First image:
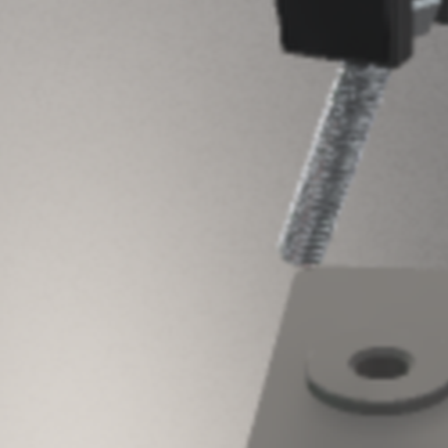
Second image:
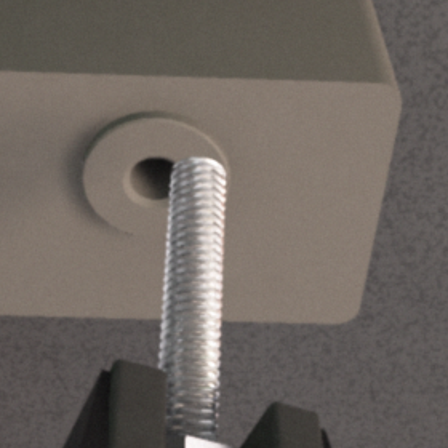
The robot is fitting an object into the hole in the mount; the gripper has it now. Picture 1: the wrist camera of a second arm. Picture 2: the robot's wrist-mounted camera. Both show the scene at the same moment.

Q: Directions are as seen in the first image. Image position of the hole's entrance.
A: (382, 363)
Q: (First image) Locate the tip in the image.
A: (299, 255)
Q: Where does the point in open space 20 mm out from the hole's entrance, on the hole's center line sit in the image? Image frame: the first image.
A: (380, 249)
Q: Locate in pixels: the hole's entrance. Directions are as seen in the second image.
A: (155, 182)
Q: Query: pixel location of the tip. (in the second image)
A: (198, 171)
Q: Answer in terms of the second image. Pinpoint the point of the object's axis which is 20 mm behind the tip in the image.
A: (192, 292)
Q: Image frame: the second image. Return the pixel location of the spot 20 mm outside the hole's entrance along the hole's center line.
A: (151, 261)
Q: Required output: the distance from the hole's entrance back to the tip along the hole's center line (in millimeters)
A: 15.3 mm
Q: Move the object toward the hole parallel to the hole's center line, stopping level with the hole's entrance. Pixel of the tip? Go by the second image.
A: (198, 113)
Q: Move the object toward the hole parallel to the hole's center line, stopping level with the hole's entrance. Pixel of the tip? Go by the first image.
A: (302, 340)
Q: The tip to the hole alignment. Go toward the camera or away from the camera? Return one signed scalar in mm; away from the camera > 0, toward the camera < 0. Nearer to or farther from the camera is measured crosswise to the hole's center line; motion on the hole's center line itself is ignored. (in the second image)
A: 13.7
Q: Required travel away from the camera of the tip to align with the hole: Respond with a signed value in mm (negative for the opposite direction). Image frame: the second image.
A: 13.7
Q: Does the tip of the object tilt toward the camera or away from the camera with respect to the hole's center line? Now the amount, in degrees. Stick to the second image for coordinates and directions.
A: toward, 19 degrees
